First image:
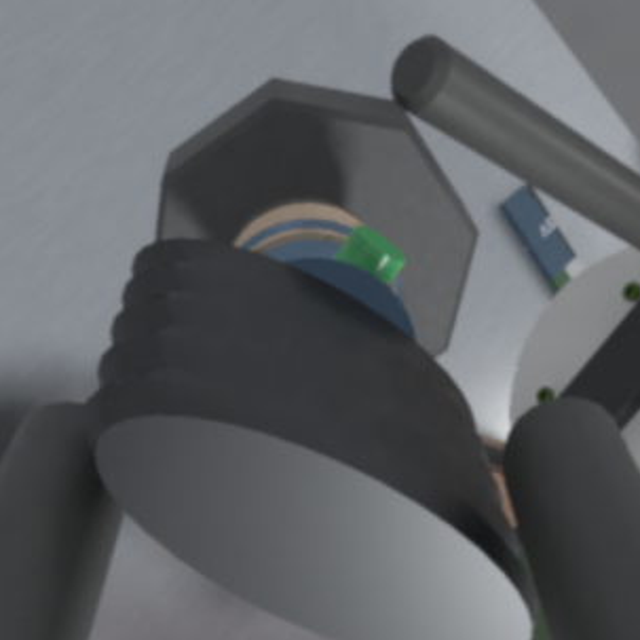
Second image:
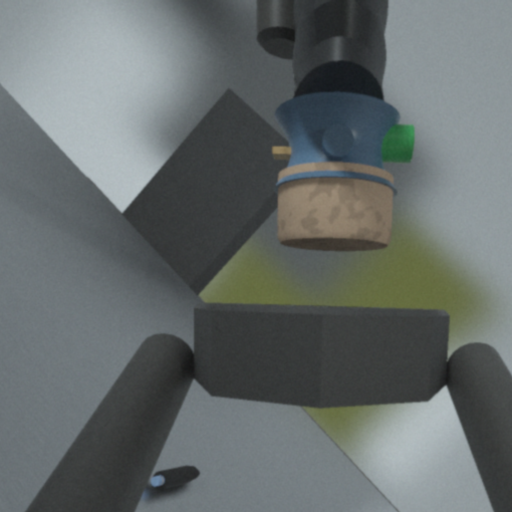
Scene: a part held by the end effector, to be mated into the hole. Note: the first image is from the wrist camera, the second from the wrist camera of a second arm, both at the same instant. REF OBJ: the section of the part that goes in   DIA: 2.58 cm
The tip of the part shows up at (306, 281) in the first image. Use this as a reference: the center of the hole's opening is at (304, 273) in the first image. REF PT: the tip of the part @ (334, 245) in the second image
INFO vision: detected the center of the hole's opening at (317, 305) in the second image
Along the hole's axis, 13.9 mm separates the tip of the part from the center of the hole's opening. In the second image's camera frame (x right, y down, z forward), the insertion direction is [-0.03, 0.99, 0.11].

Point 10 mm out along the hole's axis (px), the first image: (305, 296)
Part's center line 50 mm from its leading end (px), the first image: (319, 442)
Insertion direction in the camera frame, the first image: [-0.06, -0.50, 0.87]
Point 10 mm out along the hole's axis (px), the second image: (318, 261)
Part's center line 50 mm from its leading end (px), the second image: (340, 10)
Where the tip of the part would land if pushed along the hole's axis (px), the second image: (332, 306)
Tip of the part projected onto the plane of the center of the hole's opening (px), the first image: (304, 251)
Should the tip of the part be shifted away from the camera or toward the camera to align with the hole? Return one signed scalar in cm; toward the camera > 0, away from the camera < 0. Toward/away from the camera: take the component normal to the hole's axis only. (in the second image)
0.2
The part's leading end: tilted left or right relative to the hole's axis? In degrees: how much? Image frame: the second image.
0°
